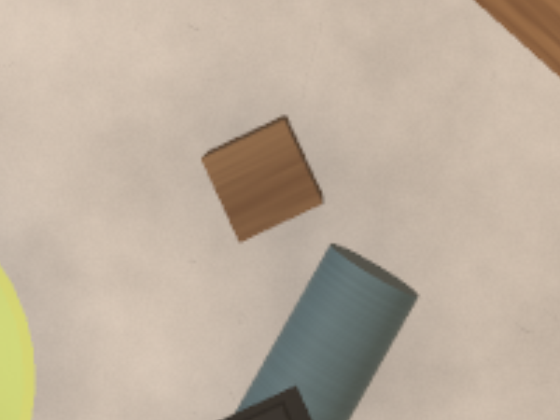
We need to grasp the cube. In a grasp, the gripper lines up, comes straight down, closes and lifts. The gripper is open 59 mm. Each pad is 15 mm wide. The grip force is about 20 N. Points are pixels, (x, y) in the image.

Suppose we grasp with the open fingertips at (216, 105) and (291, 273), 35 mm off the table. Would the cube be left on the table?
Yes
